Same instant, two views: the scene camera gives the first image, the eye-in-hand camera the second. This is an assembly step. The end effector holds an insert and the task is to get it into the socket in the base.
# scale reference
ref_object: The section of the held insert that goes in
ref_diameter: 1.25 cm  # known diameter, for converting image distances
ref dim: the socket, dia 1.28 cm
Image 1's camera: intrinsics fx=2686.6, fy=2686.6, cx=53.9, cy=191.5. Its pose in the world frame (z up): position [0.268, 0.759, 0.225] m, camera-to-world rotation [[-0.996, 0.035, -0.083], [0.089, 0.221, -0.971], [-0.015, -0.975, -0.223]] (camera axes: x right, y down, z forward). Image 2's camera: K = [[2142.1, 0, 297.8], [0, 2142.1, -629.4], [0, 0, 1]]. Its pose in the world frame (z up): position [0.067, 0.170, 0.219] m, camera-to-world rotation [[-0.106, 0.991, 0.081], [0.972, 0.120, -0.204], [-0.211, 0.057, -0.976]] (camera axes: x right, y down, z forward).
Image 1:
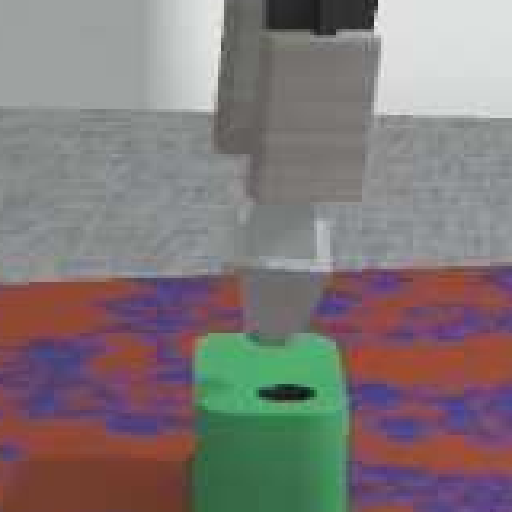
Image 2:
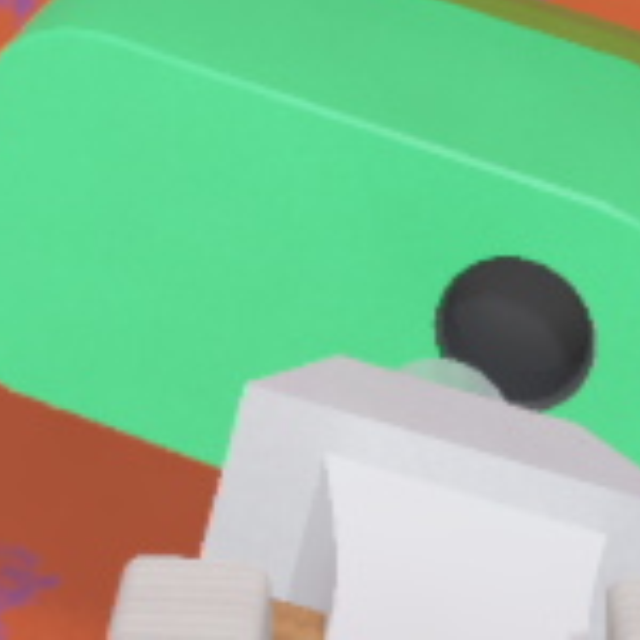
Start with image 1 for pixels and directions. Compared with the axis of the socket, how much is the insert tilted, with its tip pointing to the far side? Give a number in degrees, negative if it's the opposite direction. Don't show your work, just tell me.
7

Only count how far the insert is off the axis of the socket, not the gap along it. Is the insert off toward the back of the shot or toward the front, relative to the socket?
Toward the back

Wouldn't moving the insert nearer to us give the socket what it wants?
Yes

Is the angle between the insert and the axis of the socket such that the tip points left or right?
Left

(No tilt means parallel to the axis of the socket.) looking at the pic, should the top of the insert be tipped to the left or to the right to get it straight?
left
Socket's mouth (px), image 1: [286, 393]
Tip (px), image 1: [271, 337]
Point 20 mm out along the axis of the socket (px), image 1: [286, 311]
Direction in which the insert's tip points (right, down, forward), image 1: [-0.06, 0.93, 0.35]
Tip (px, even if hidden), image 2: [437, 430]
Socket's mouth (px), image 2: [514, 335]
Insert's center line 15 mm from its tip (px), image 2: [436, 529]
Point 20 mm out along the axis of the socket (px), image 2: [485, 461]
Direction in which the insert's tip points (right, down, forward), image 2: [0.07, -0.01, 1.00]
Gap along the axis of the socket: 12.4 mm
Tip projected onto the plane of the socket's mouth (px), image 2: [458, 354]
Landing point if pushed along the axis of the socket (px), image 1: [271, 387]

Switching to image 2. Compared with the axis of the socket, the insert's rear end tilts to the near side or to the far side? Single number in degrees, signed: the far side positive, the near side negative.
-5
